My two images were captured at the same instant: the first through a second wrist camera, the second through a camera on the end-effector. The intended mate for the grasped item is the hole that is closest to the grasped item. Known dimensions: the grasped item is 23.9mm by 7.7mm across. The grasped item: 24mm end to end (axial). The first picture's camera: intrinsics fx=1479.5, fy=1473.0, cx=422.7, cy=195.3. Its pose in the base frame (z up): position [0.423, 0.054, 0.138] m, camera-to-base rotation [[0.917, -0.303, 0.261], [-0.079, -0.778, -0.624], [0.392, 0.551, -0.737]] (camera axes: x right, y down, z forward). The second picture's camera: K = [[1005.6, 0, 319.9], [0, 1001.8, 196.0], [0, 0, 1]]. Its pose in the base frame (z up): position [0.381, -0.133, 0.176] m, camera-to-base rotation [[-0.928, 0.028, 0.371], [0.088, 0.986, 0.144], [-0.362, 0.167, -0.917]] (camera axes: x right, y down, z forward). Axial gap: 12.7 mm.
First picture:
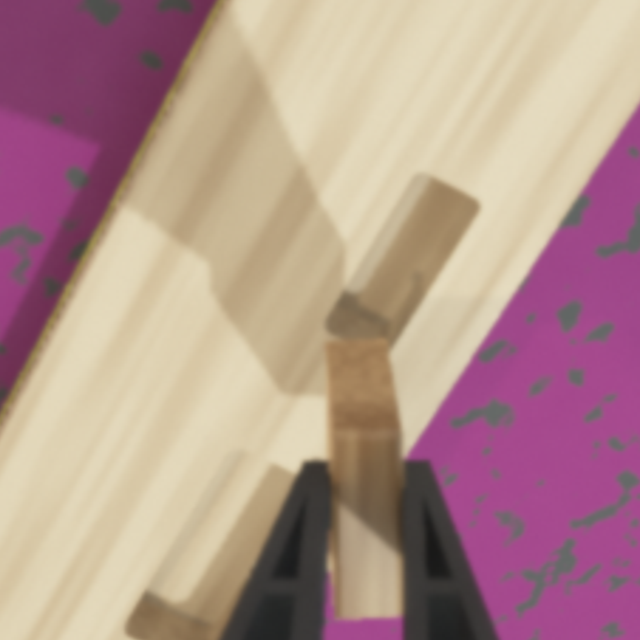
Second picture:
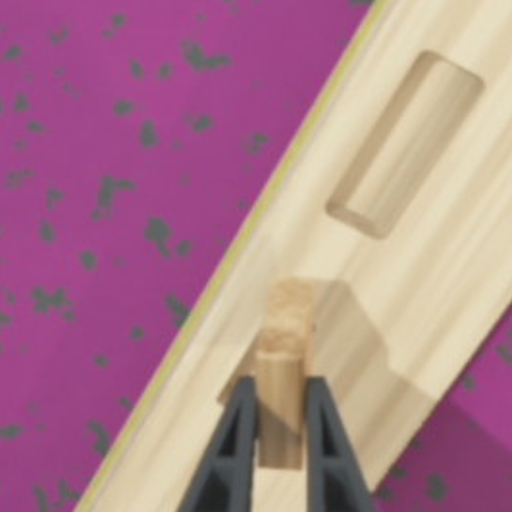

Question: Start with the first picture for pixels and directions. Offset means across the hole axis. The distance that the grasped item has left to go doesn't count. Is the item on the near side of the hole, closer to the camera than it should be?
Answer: No
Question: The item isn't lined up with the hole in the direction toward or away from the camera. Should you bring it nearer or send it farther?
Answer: Nearer
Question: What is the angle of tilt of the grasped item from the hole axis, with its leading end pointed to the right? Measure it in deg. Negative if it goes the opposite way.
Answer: -4
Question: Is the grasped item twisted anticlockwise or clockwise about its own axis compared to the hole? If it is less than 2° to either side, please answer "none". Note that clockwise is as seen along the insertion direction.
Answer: anticlockwise
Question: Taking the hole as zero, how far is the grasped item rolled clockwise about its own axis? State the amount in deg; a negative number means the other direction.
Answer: -29
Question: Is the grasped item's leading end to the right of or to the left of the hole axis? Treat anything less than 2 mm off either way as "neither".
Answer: left
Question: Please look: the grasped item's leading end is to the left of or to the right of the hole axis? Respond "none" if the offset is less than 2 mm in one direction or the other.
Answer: left
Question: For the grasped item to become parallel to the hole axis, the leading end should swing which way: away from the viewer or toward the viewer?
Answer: toward
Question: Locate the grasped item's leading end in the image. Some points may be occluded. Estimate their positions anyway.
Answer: x=356, y=423
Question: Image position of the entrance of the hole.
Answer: x=401, y=267
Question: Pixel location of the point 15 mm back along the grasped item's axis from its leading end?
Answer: x=363, y=486
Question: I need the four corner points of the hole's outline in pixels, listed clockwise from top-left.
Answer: x=417, y=167, x=485, y=202, x=385, y=360, x=319, y=328
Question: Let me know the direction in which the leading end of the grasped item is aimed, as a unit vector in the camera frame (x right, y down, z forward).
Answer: [-0.10, -0.34, 0.94]
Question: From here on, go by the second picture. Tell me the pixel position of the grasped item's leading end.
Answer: x=292, y=330
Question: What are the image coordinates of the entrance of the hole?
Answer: x=265, y=364
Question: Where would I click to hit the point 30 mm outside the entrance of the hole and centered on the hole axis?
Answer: x=259, y=460
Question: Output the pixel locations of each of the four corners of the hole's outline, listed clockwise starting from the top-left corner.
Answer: x=274, y=304, x=318, y=325, x=256, y=421, x=213, y=402
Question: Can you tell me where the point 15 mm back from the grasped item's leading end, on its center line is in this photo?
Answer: x=284, y=380
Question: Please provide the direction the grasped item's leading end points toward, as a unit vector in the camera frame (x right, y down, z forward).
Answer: [0.06, -0.46, 0.89]
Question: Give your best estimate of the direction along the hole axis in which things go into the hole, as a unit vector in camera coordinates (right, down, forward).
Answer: [-0.02, -0.40, 0.92]
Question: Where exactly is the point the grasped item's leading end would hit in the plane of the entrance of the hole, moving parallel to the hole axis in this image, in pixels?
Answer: x=293, y=296
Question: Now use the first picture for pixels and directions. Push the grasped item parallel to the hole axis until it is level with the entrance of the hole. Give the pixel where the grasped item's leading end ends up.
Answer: x=358, y=372
